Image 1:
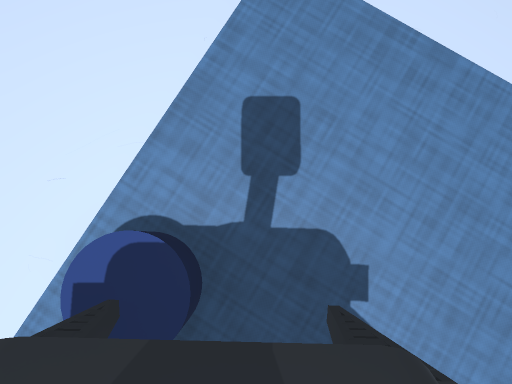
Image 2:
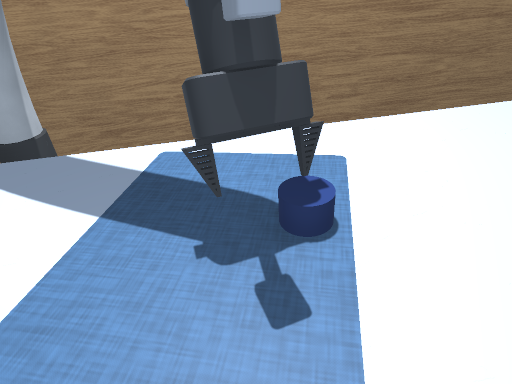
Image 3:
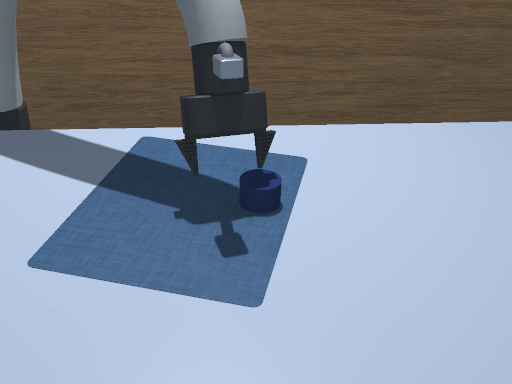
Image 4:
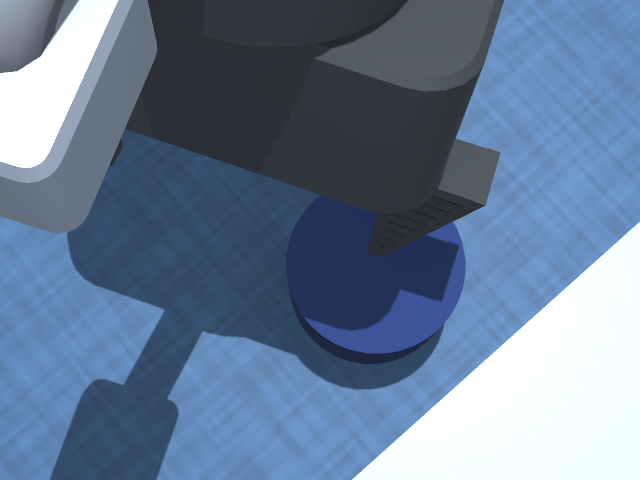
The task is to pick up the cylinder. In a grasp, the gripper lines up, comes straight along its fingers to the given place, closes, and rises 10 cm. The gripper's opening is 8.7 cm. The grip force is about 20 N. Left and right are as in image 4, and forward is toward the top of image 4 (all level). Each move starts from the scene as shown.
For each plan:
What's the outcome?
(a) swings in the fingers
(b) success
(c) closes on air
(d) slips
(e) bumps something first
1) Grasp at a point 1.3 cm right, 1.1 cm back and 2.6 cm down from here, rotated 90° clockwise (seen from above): d
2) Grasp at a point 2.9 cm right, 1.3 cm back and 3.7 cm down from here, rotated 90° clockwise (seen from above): b
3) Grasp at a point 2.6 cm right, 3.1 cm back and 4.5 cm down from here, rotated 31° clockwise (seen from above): b
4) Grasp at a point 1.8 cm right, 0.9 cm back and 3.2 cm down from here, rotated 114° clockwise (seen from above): d
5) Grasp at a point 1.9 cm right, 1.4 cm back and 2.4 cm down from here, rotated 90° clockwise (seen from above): d
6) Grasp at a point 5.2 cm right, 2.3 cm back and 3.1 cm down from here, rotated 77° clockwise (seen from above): b
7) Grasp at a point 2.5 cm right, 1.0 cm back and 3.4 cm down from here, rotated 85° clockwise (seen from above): b
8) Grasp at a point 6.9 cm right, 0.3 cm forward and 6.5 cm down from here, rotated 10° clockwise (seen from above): e
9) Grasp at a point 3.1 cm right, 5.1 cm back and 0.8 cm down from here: c
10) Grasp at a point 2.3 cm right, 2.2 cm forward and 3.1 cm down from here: e
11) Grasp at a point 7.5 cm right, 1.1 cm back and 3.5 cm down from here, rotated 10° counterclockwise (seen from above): e
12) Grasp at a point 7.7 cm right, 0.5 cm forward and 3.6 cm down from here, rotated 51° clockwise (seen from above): c
